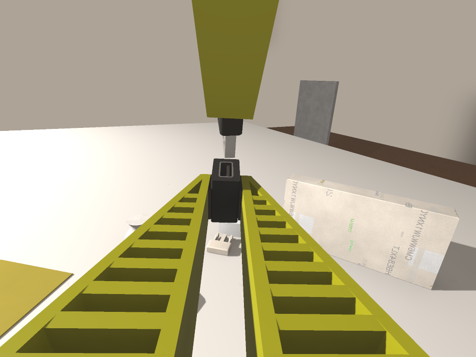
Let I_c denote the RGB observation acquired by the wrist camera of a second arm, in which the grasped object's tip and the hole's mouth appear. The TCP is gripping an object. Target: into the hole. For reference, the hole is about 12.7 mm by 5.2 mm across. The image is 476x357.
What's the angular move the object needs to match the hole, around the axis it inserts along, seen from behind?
7 degrees clockwise

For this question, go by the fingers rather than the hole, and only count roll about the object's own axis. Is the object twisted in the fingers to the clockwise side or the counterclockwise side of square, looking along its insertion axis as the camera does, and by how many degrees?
the counterclockwise side, 7 degrees

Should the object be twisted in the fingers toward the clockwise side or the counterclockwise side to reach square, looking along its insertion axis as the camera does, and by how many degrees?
the clockwise side, 7 degrees

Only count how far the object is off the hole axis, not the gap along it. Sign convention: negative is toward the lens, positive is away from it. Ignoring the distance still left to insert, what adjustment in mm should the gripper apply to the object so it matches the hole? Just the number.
-3.4

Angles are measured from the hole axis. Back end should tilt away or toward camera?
away
